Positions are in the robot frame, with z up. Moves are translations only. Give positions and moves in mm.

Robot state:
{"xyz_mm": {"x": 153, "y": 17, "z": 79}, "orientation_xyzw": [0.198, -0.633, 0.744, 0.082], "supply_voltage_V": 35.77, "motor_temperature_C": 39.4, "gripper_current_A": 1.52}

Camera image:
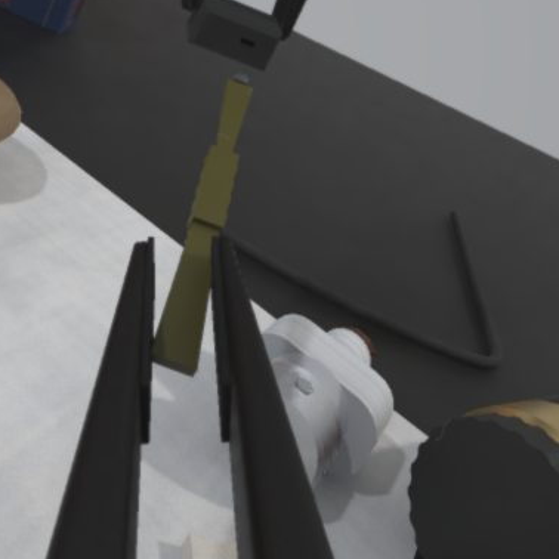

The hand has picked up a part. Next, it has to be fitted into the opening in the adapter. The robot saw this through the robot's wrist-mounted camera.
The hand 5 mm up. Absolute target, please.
{"x": 153, "y": 17, "z": 84}
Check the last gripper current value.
1.52 A
